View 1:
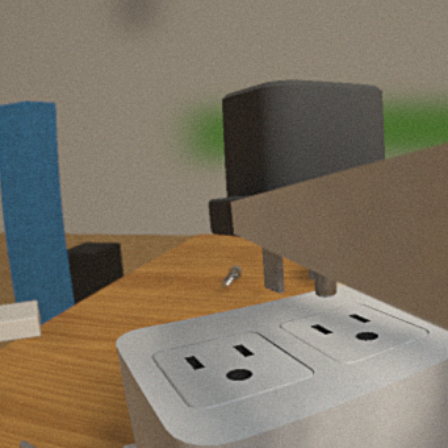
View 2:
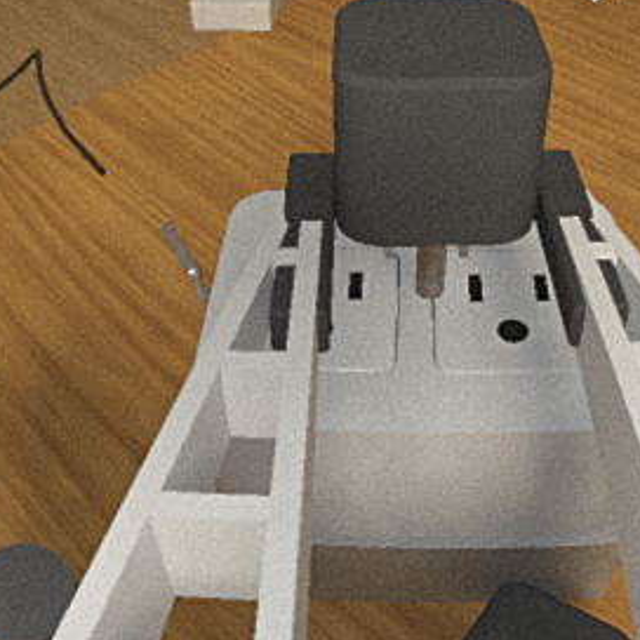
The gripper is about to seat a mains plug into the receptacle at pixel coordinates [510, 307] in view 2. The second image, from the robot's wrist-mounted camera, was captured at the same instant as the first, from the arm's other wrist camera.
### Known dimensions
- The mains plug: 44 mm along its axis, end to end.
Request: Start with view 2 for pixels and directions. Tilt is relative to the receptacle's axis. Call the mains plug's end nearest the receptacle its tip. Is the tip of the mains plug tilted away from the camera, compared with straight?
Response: No
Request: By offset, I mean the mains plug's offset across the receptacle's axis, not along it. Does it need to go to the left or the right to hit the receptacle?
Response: right
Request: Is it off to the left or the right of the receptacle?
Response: left
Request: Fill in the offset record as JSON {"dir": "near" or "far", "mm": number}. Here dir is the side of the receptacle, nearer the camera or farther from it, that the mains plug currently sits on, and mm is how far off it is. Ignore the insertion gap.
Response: {"dir": "near", "mm": 7.2}
